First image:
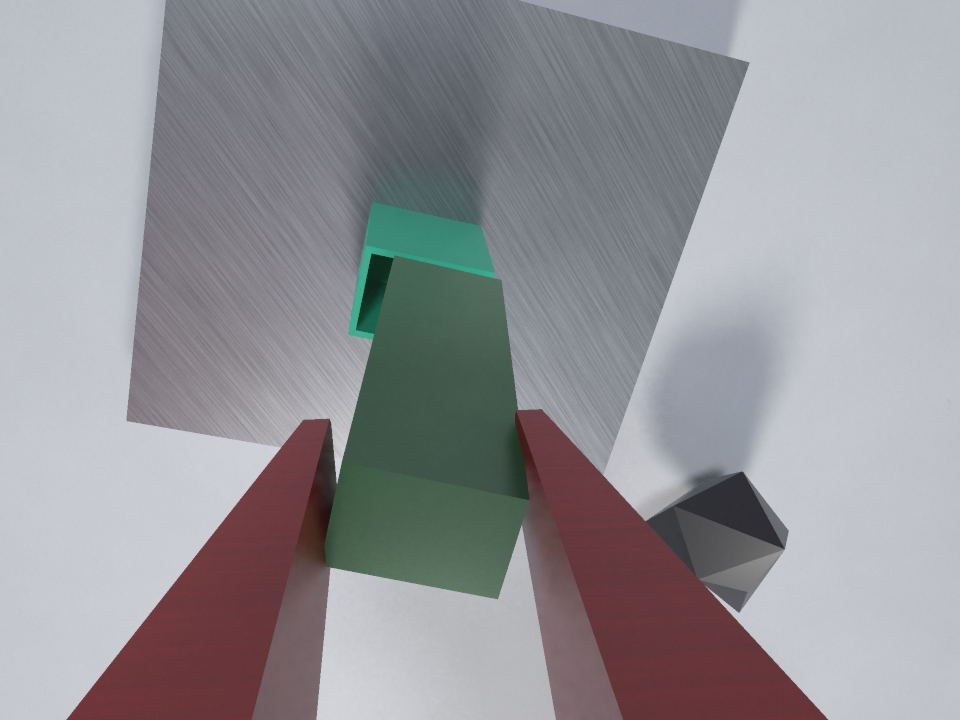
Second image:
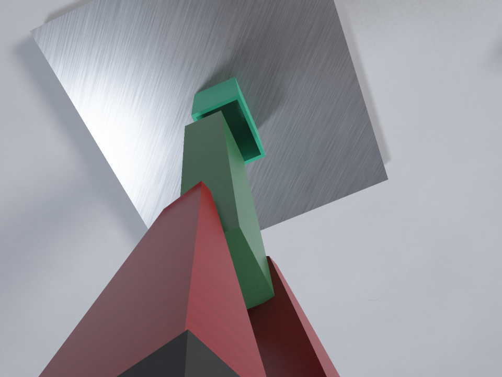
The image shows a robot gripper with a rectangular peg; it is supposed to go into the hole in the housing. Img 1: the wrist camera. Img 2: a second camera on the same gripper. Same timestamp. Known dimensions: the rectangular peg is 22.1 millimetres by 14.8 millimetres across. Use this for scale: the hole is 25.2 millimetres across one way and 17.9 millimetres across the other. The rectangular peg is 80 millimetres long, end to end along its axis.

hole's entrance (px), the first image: (420, 304)
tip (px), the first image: (440, 301)
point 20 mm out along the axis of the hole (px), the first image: (422, 340)
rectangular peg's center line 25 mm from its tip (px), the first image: (436, 349)
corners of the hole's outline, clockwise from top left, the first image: (371, 253), (487, 277), (467, 352), (355, 330)
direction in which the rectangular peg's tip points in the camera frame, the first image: [-0.01, -0.41, 0.91]
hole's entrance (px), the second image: (229, 136)
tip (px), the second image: (215, 143)
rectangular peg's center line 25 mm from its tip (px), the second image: (217, 171)
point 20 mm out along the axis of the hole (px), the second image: (231, 153)
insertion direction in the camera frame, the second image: [-0.07, -0.41, 0.91]
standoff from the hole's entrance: 10.2 mm
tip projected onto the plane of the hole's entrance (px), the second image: (214, 135)
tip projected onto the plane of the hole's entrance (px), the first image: (438, 284)
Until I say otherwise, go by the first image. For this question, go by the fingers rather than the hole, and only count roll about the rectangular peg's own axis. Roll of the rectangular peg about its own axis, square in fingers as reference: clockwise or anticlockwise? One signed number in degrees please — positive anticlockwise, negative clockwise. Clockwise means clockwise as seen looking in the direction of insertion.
-14.5
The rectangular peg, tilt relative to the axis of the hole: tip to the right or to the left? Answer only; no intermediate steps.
right
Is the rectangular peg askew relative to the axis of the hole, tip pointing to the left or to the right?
right
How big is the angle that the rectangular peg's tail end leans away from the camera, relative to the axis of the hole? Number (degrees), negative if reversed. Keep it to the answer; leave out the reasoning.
-0.7
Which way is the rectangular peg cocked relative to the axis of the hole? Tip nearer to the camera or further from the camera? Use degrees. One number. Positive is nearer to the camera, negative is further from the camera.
-0.7
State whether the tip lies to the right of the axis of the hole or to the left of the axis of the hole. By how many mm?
right, 4.1 mm
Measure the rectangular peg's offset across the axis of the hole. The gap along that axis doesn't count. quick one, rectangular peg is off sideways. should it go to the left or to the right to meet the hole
to the left
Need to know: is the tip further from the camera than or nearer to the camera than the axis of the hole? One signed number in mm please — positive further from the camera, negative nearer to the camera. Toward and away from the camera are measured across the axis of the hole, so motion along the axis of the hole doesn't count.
-4.2
